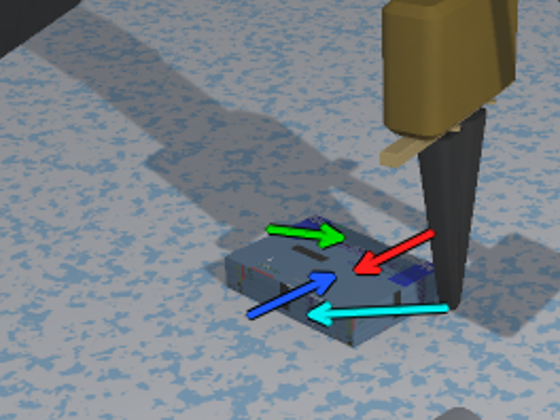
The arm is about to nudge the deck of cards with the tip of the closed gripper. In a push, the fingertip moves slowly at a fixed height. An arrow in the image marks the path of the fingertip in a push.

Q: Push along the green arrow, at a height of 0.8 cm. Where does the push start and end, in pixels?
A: From (270, 229) to (339, 237)

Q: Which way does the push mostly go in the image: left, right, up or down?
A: right

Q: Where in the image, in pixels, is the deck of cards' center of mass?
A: (333, 277)

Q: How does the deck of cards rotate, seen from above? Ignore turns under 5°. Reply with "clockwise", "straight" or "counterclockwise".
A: clockwise
